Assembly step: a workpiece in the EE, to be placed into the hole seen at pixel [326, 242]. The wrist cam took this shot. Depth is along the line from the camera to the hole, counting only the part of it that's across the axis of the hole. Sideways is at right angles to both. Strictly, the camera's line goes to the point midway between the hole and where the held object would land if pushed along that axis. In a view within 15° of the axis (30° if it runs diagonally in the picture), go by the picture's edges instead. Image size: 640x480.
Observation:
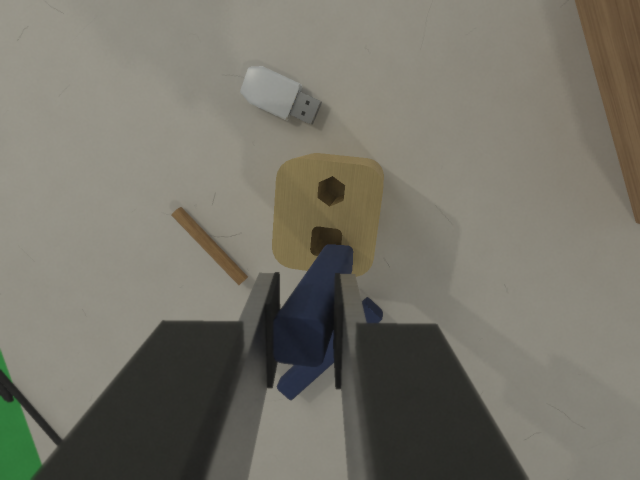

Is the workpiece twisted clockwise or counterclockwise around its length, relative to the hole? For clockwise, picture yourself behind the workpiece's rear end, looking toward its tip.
Counterclockwise
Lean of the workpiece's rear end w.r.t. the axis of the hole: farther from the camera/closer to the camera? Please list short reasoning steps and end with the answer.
If it were straight, the workpiece would be seen about 19° from end-on
It's seen about 17° from end-on
Its rear end leans 19 - 17 = 2° closer to the camera, so its tip points farther from the camera
=> Closer
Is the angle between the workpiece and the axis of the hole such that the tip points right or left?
Right
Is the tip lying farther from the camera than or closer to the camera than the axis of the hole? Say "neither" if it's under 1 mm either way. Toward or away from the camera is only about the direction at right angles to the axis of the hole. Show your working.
Tip at (338, 259), hole at (326, 242)
Gap along the axis ≈ 2.6 mm
Pushed straight in, it lands at (338, 257)
Its miss has a component of 8.1 px farther from the camera
Scale that way ≈ 2.24 px/mm
Offset = 8.1 / 2.24 = 3.6 mm
=> Farther
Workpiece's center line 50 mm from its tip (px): (316, 302)
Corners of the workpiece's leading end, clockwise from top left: (323, 243), (353, 245), (352, 274), (323, 272)
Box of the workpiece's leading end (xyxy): [323, 243, 353, 274]
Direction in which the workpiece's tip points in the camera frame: [0.17, -0.21, 0.96]
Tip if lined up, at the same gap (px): (325, 244)
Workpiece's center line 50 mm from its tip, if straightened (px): (318, 310)
